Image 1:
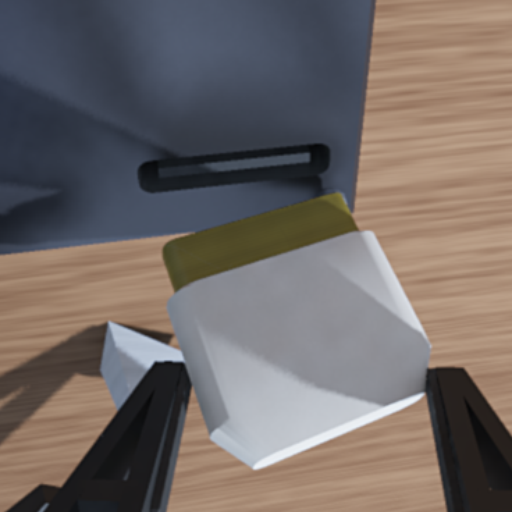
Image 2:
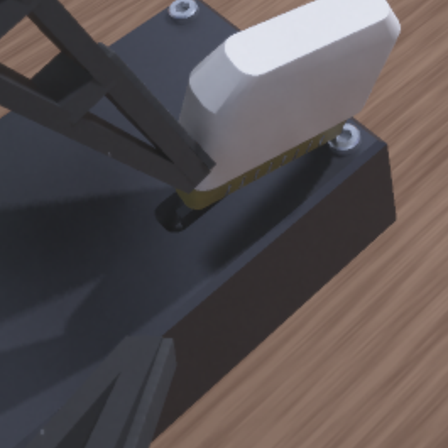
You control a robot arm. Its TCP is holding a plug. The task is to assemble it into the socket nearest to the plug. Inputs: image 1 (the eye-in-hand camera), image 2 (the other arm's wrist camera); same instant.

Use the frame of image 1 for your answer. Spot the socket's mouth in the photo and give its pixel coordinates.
(236, 168)
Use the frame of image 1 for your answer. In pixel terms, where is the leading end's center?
(254, 224)
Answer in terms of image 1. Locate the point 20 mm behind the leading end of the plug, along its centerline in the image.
(300, 331)
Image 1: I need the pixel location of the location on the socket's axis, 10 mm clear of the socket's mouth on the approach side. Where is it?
(243, 209)
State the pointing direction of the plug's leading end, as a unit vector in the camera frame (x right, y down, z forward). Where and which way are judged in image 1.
[-0.39, -0.78, 0.49]
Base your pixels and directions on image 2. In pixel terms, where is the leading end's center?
(261, 155)
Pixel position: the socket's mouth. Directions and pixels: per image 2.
(236, 166)
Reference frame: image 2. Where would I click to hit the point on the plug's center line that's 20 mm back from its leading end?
(287, 89)
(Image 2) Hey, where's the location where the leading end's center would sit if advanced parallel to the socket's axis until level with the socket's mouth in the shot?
(268, 179)
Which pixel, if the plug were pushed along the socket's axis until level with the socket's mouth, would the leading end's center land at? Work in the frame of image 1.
(248, 194)
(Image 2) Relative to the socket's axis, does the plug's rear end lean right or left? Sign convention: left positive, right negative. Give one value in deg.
-19
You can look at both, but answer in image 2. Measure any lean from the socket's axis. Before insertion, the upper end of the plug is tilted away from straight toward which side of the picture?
Right
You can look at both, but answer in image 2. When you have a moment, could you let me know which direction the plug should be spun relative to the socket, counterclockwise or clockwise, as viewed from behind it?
Counterclockwise
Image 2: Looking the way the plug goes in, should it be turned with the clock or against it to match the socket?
Against it
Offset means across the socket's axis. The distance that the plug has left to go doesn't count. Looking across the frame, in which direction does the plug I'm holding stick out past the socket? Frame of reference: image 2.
To the right.
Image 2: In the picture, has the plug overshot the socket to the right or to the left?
It has overshot to the right.
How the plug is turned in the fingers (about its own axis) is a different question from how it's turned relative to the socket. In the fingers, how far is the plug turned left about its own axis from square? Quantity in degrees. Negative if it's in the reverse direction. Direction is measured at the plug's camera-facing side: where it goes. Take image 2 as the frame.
12
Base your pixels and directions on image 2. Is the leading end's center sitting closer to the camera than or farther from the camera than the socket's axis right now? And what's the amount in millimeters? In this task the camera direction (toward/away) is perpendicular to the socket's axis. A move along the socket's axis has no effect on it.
5.1 mm closer
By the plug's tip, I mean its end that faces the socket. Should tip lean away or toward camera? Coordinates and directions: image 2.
toward
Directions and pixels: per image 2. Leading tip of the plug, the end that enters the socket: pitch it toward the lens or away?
Toward the lens
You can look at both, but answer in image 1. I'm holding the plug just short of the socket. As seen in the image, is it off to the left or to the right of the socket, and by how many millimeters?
To the right, 1.4 mm
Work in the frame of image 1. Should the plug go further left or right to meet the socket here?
left
